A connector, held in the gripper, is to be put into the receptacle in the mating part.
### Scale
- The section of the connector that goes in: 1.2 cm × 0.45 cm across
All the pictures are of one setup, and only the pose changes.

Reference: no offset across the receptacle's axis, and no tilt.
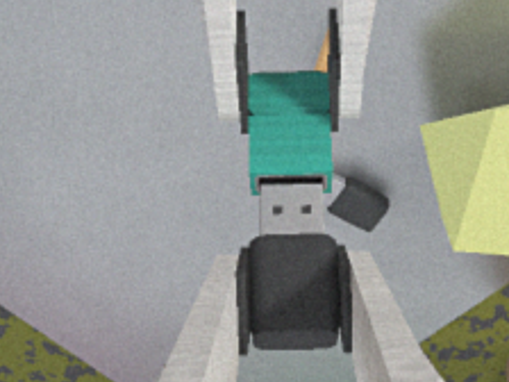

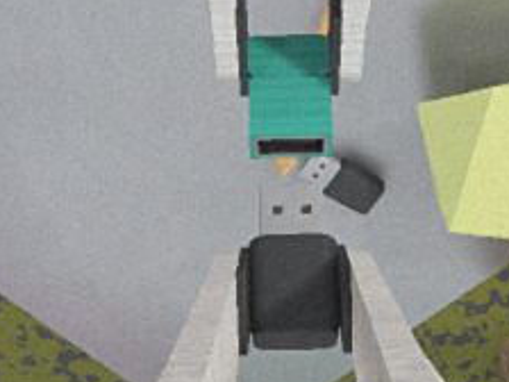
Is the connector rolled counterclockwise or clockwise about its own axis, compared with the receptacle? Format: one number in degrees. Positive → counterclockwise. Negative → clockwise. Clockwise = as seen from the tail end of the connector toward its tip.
1
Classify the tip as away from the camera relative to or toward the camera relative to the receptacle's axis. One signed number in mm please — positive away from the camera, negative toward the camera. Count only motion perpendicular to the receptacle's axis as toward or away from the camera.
5
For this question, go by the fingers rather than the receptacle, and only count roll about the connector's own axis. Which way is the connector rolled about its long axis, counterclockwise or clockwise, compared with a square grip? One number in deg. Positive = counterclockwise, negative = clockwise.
0
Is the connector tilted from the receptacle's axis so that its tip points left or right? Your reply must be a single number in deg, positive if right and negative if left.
0
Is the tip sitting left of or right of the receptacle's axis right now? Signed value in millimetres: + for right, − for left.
0
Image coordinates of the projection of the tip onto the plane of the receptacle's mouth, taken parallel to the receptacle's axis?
x=290, y=160

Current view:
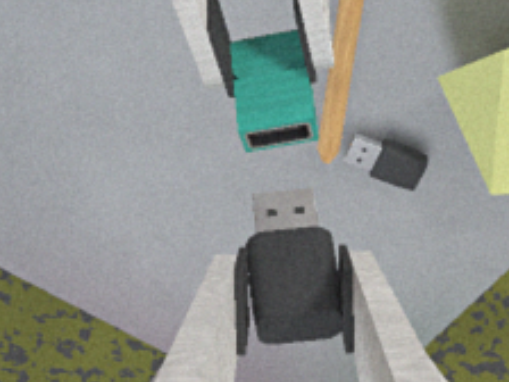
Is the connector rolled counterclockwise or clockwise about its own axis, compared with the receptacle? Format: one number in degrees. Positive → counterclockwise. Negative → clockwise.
-9
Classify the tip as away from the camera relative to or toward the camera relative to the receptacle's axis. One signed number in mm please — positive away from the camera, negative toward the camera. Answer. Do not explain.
-4
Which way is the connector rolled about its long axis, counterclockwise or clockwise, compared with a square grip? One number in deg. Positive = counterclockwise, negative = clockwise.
1
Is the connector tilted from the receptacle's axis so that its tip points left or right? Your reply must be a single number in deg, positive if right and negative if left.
-1
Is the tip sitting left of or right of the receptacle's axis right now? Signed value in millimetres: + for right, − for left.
-1
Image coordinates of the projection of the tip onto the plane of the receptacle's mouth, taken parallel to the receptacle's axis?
x=275, y=124

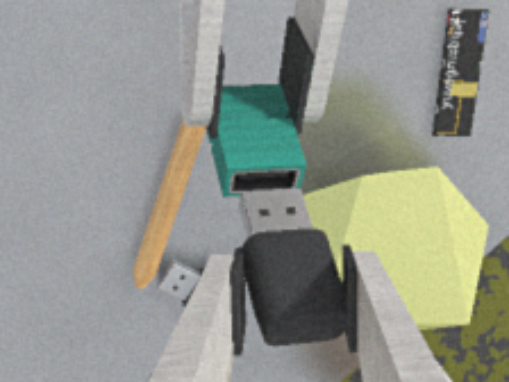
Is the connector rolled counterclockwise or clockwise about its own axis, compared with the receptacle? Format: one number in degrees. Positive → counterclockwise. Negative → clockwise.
0
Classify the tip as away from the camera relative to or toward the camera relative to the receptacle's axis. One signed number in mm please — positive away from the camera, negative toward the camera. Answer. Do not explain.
0
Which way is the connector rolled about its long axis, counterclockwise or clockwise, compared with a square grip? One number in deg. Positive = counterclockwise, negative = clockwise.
-11
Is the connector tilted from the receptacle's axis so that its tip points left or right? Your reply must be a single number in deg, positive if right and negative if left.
0
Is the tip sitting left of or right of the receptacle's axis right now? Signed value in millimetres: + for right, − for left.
0
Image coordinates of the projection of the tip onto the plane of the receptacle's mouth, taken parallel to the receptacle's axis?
x=264, y=181

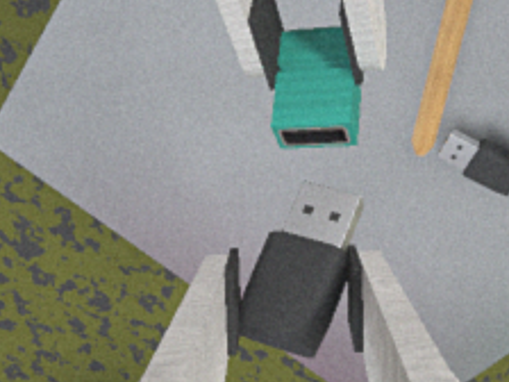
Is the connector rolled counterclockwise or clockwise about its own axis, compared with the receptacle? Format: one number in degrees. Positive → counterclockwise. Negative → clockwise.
-2
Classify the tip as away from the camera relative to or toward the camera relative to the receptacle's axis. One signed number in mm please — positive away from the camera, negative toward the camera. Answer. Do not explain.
-2
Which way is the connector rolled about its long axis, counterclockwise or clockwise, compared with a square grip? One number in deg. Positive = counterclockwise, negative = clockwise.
12
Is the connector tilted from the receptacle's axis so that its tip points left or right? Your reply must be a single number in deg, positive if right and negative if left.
16
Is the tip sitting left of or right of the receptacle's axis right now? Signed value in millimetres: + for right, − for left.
5
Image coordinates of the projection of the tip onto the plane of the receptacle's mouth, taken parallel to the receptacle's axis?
x=338, y=133

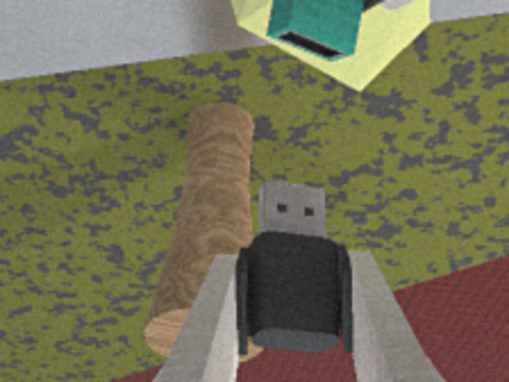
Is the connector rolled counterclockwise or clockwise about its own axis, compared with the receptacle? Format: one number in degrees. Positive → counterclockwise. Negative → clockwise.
17
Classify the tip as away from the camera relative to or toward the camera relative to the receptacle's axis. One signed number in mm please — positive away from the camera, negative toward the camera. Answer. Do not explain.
0
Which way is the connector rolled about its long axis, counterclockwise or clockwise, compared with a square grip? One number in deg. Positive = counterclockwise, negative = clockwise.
-18
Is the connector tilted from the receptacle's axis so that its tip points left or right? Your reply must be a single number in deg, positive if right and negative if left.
-10
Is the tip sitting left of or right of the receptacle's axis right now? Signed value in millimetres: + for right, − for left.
2
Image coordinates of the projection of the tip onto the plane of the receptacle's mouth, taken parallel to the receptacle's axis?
x=318, y=45

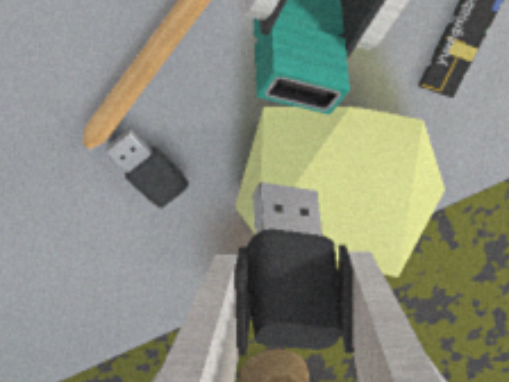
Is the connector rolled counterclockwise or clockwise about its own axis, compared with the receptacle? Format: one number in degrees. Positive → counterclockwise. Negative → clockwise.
4
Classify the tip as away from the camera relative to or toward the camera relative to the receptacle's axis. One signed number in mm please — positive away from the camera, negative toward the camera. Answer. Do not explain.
11
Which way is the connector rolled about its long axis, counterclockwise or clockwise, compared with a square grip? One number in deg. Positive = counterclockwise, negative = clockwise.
-22
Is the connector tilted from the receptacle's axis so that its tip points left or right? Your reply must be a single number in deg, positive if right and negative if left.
-2
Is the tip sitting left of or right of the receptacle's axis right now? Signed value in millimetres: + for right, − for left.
-5
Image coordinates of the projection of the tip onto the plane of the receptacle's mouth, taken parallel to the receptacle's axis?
x=281, y=129

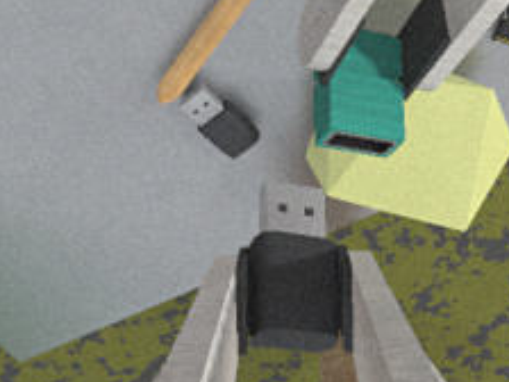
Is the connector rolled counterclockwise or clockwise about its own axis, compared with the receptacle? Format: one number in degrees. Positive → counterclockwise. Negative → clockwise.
1
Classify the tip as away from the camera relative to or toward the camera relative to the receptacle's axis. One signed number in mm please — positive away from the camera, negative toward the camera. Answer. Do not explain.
-1
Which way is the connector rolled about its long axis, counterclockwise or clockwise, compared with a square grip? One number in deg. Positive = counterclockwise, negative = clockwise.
-21
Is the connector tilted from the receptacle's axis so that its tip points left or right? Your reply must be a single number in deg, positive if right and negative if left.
-1
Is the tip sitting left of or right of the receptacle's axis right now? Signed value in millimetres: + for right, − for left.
-14
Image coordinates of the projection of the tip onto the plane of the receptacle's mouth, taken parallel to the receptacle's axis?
x=290, y=143
